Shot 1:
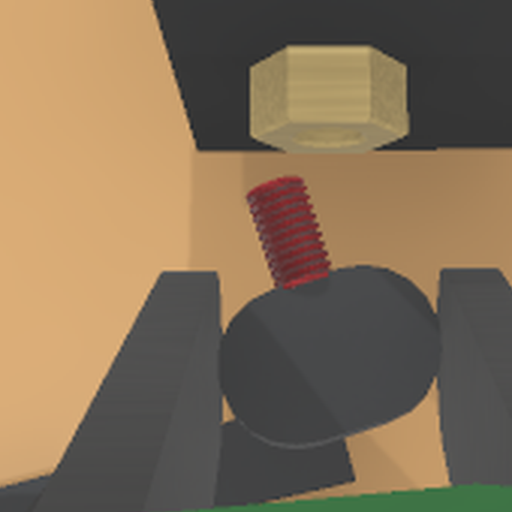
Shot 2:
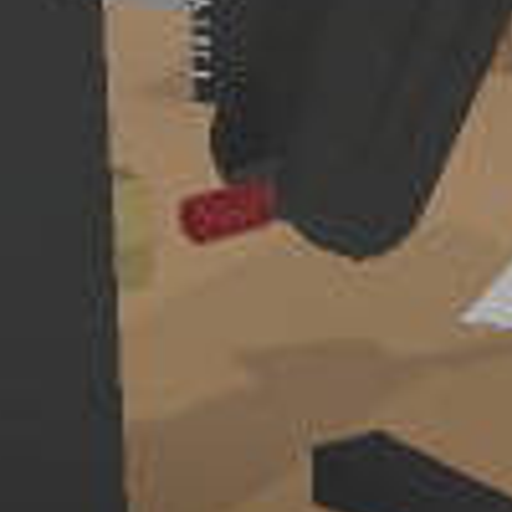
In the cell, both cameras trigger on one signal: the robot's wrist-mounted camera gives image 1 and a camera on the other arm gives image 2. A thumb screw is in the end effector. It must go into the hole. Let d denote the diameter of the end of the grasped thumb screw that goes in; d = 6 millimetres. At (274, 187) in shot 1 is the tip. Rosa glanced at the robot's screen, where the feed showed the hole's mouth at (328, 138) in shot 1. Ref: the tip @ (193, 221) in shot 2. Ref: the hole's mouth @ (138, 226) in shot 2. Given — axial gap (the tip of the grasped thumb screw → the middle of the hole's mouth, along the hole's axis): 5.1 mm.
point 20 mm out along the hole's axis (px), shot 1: (331, 344)
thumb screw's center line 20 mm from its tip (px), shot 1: (339, 387)
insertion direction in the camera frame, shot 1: [-0.01, -0.98, 0.21]
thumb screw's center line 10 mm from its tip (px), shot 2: (261, 202)
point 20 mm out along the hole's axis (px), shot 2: (297, 209)
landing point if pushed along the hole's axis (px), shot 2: (150, 225)
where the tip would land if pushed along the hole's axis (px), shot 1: (273, 135)

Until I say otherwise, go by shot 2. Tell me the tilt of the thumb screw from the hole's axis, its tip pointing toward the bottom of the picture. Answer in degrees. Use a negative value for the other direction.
+8

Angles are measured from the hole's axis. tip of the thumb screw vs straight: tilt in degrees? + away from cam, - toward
-16°

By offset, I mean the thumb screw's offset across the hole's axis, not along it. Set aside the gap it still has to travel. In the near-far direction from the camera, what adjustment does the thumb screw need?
Move it farther from the camera.
